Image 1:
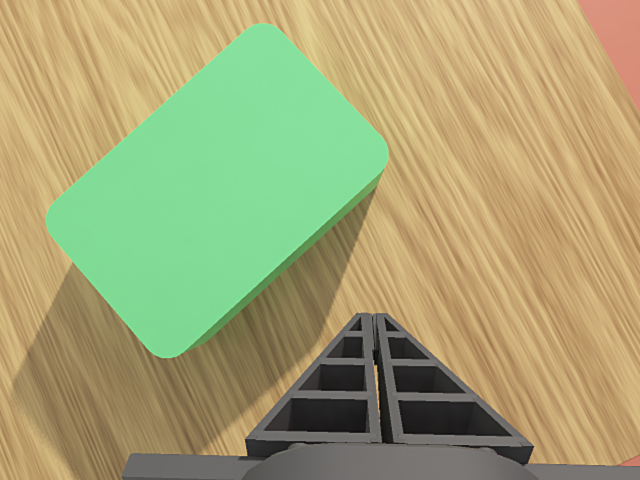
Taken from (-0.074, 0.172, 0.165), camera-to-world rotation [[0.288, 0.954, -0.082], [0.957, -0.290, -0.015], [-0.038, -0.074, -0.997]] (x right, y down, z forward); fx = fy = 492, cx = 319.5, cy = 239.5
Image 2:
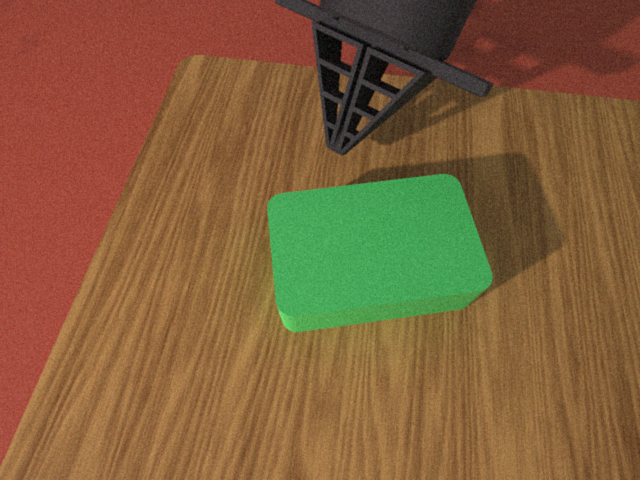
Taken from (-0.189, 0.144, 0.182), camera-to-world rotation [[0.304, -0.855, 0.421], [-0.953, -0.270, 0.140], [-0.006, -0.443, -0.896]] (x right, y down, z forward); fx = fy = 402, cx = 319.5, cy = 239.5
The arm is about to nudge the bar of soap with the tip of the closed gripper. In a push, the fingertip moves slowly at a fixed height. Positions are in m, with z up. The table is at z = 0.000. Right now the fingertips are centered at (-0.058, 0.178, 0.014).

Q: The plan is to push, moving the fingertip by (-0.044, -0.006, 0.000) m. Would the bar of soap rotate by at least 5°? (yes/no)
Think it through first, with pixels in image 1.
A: The push goes from (371, 320) to (310, 188).
In image 1, it goes mostly up.
The center of mass is at (226, 194).
The push's line passes right of the center of mass.
Pushing up, right of the center of mass, turns it counterclockwise.
Answer: yes
